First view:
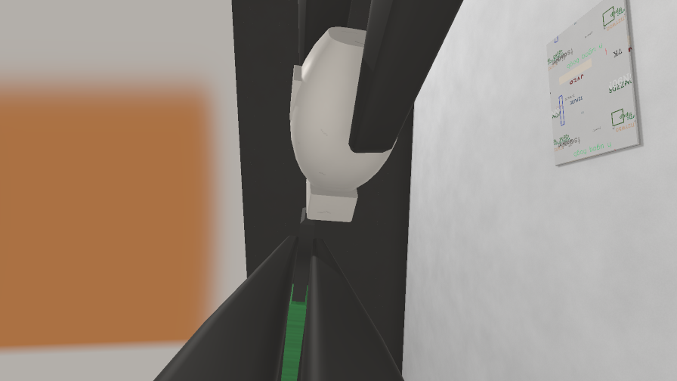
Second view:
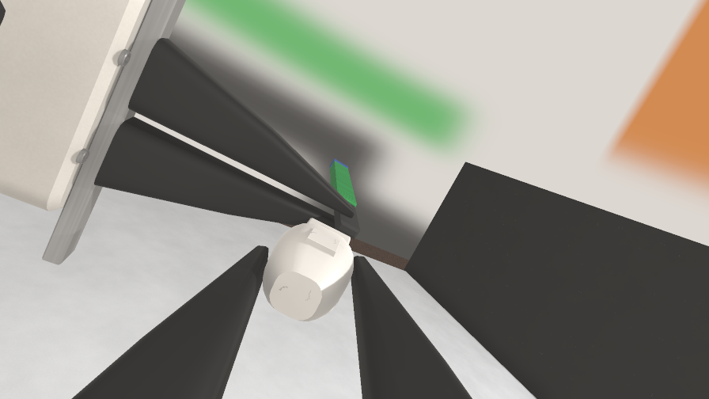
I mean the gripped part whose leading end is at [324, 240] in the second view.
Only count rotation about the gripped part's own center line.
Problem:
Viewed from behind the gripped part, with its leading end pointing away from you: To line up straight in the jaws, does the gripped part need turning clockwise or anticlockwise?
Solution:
anticlockwise

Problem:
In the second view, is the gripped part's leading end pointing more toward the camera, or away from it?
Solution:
away

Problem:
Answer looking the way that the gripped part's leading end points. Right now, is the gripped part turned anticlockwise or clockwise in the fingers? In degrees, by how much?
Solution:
clockwise, 18°
